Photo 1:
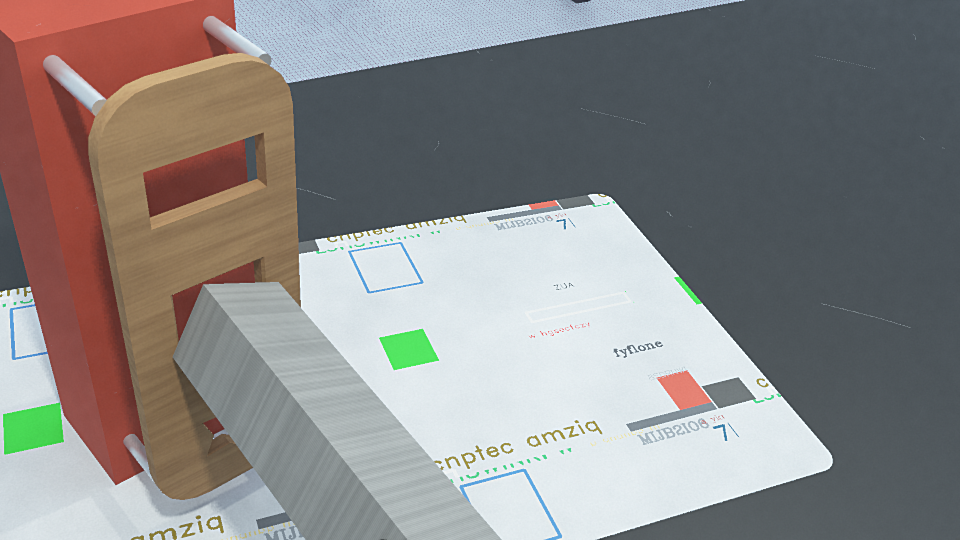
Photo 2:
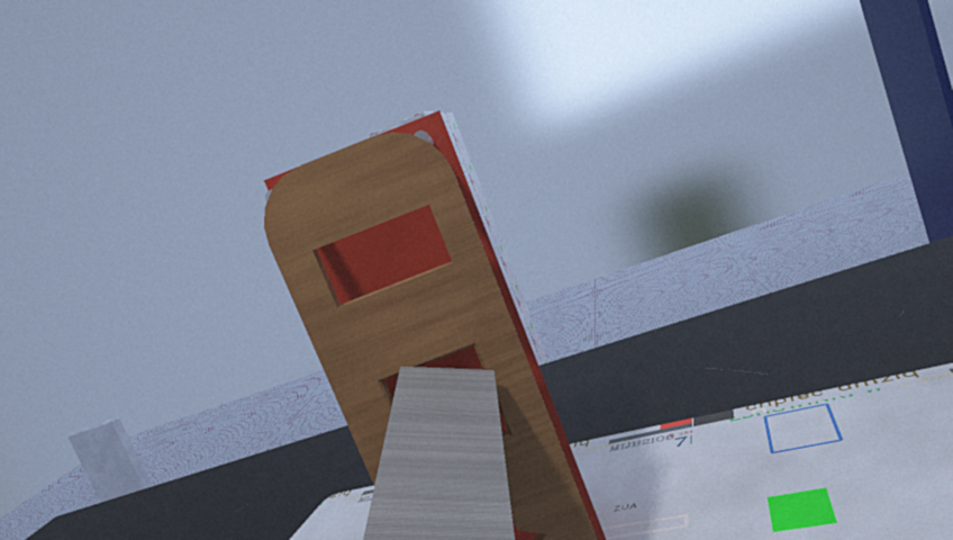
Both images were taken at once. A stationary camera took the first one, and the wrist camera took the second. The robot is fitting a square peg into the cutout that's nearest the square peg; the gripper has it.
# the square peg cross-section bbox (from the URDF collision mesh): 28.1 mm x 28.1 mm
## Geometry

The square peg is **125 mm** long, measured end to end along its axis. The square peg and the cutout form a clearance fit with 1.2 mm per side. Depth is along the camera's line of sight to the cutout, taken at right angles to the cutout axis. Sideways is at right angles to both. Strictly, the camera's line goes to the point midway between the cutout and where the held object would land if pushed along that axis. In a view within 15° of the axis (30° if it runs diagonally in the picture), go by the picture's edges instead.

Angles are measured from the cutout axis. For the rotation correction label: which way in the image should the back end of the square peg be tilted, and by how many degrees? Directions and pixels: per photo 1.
Right, 4.8°
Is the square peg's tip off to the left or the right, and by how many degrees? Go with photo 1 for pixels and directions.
The right, 4.8°
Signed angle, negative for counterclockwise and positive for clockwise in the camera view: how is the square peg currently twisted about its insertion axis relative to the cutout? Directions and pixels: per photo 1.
24.2°
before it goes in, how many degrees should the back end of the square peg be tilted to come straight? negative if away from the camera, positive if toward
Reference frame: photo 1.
+4.0°
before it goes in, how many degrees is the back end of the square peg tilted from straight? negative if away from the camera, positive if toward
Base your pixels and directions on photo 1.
-4.0°
